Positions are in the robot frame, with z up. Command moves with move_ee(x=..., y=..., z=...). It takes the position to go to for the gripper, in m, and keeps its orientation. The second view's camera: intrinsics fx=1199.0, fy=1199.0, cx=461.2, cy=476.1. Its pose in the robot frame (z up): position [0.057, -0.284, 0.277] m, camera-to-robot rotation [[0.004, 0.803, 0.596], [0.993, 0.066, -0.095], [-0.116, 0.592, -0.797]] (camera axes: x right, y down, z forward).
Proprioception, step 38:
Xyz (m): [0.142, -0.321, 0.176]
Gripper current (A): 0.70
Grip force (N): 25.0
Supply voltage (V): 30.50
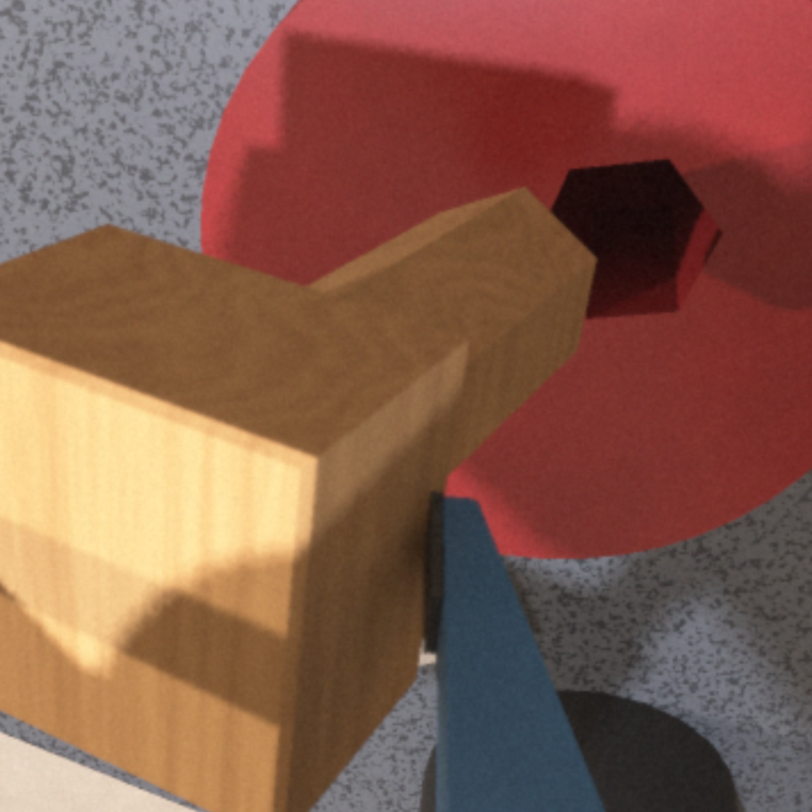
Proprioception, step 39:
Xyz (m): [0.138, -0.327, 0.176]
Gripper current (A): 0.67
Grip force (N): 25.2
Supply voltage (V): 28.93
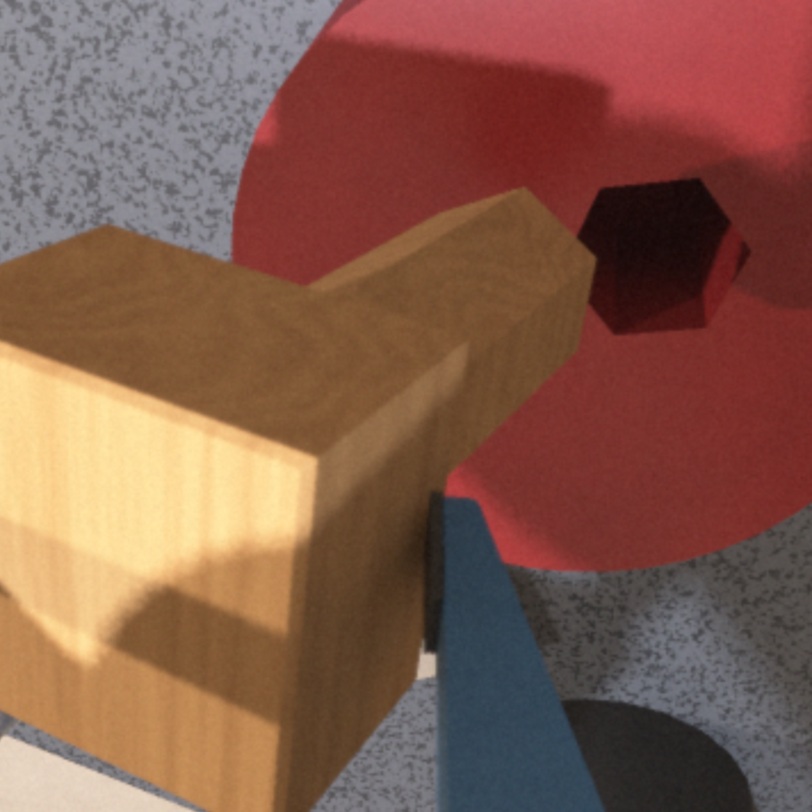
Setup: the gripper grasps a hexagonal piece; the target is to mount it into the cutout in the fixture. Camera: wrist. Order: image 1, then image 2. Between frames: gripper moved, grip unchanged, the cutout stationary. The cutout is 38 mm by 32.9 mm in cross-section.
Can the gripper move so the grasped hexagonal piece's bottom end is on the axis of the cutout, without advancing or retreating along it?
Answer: move_ee(x=0.149, y=-0.300, z=0.176)
